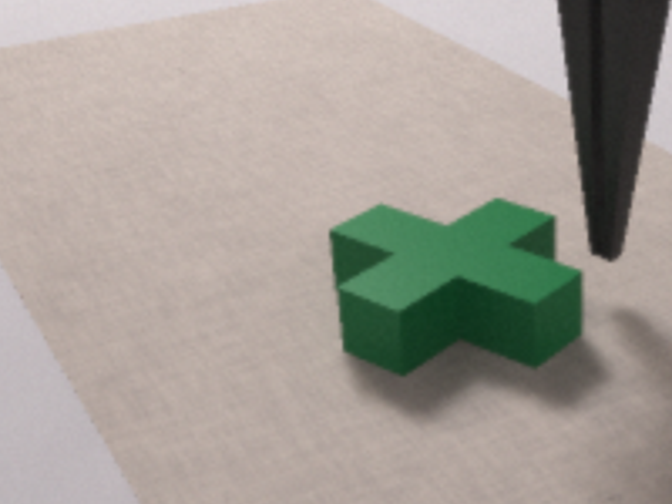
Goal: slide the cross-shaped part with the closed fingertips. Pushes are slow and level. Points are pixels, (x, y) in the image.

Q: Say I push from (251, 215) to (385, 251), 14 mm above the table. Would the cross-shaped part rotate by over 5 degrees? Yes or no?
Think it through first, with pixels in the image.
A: In the image, it goes mostly right.
The center of mass is at (453, 281). Projected to the push's height, it's at (452, 266).
The push's line passes through the center of mass.
Pushing right, through the center of mass, slides it with almost no turn.
Answer: No
